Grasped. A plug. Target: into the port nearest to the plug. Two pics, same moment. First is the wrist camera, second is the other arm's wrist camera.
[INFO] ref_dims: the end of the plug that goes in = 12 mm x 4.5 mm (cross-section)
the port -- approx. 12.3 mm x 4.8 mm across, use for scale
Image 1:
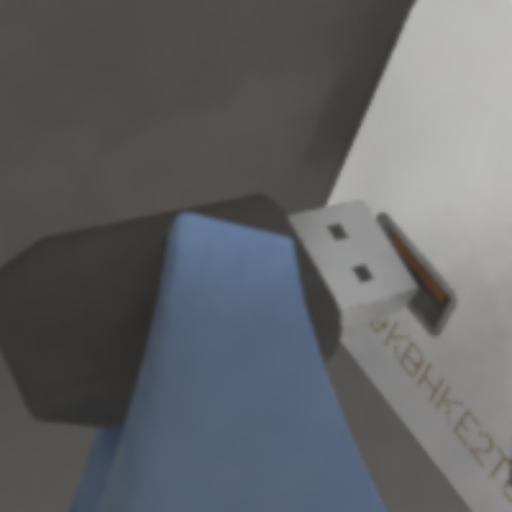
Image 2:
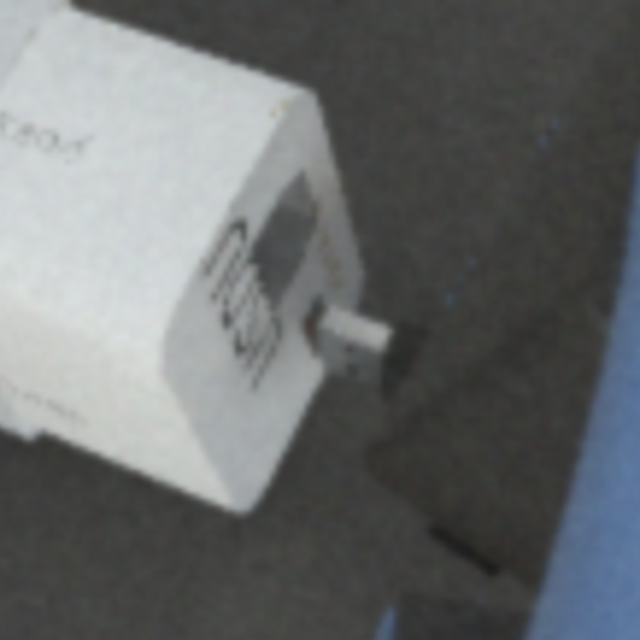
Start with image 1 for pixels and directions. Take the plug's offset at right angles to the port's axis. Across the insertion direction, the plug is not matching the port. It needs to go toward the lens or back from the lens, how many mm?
Toward the lens, 2.1 mm.
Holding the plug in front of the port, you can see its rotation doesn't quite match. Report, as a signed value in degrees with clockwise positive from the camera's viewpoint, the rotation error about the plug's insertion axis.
+11 degrees
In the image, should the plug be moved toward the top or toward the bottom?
Bottom
